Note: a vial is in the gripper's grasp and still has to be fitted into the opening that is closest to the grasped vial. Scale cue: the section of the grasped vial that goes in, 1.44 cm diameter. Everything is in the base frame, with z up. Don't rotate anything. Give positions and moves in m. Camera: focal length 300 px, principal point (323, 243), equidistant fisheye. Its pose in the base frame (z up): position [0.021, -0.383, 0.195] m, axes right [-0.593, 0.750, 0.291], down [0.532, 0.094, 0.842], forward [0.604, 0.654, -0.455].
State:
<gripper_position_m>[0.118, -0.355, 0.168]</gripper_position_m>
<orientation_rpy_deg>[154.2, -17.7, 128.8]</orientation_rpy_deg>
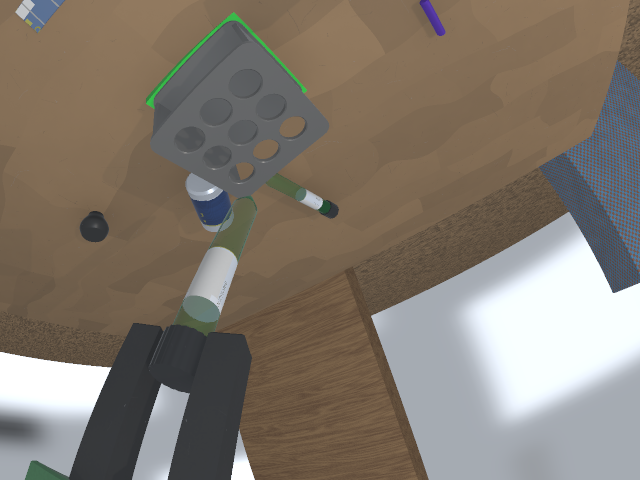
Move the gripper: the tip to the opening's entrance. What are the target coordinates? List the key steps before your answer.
Now at [0.118, -0.355, 0.168]
Move by [0.004, 0.000, -0.024]
x: 0.118 + 0.004 = 0.122
y: -0.355 + 0.000 = -0.355
z: 0.168 - 0.024 = 0.144
=> [0.122, -0.355, 0.144]
